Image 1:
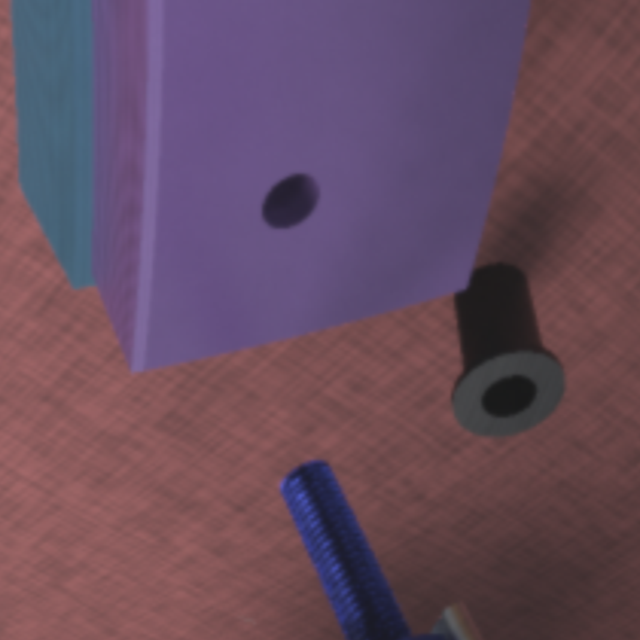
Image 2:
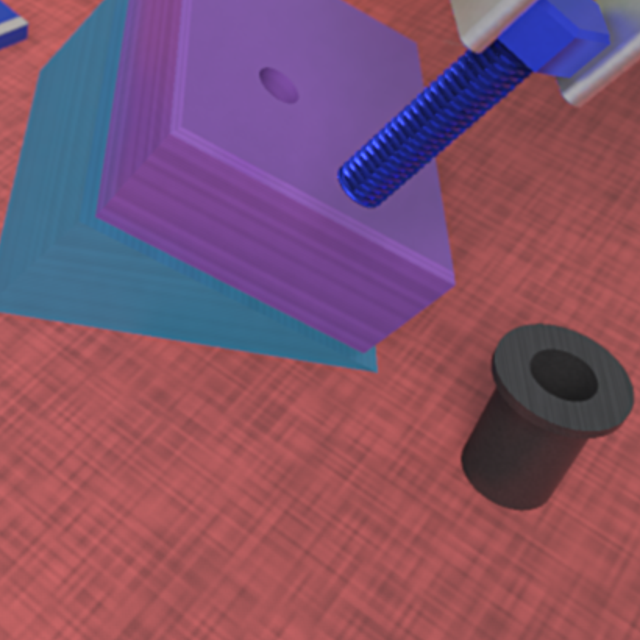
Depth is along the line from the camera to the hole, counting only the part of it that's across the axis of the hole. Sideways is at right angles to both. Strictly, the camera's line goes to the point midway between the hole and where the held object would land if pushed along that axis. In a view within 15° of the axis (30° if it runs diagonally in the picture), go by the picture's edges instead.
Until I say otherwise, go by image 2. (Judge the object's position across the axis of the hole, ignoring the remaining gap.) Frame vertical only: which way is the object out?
Toward the bottom
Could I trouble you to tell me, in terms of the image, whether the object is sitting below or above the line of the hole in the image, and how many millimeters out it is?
Below, 20.0 mm
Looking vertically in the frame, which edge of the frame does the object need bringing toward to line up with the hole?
The top edge
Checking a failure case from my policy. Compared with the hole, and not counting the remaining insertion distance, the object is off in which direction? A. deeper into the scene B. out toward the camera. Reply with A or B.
B
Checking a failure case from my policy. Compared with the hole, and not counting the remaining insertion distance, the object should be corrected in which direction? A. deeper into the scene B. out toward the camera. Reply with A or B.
A
